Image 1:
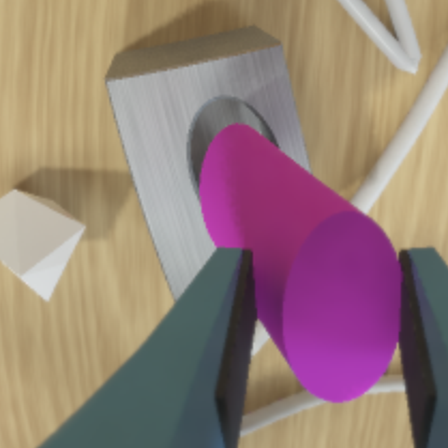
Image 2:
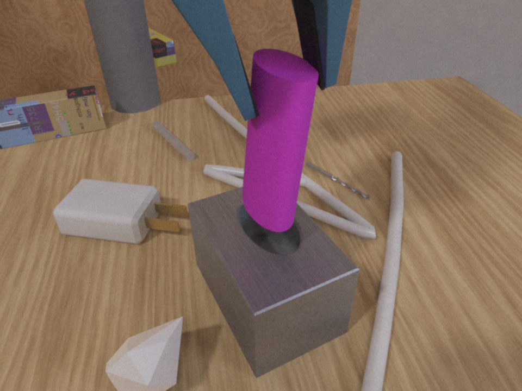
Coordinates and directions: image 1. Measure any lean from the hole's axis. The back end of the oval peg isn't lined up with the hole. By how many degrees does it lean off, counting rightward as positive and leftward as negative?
+7°
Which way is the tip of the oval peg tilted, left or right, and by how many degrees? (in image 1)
Left, 7 degrees
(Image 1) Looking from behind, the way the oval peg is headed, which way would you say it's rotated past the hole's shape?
Clockwise.
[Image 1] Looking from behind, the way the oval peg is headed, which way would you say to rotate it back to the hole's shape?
Counterclockwise.
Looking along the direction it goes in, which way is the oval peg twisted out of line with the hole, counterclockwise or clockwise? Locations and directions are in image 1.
It's twisted 11° clockwise out of line.
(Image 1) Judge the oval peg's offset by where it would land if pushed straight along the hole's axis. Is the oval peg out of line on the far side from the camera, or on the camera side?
On the far side from the camera, 1.3 mm.
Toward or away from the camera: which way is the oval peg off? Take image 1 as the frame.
Away from the camera
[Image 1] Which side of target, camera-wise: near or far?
Far.
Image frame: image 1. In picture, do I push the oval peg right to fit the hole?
Yes
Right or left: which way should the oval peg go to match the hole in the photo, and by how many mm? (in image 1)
Right, 1.5 mm
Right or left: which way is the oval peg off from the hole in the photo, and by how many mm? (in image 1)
Left, 1.5 mm
